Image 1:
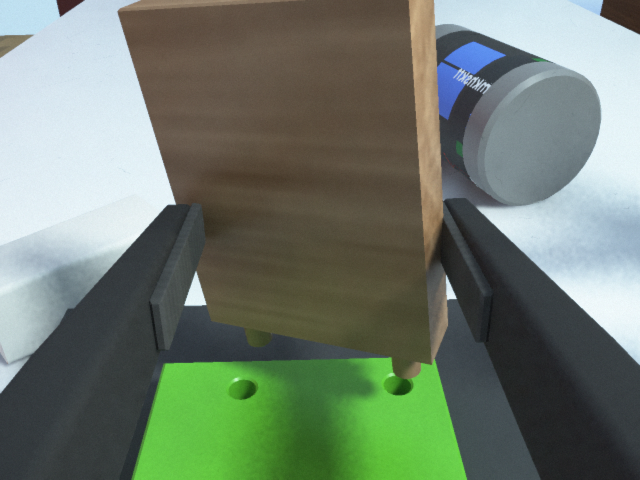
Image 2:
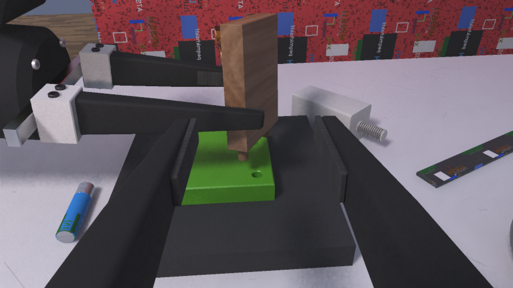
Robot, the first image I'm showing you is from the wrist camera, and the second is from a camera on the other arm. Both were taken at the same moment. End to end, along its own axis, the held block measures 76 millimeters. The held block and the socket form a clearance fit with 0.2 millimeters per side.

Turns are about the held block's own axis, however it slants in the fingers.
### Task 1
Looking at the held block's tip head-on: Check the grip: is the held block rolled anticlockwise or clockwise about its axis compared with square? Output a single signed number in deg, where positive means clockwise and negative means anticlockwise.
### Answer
-25.9
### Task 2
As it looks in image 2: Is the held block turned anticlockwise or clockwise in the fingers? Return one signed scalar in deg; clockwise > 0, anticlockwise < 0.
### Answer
+25.9
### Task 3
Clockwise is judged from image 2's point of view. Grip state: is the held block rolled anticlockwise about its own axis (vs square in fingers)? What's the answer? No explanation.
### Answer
no
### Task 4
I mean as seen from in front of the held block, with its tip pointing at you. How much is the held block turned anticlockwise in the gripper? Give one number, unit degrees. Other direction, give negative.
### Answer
+25.9
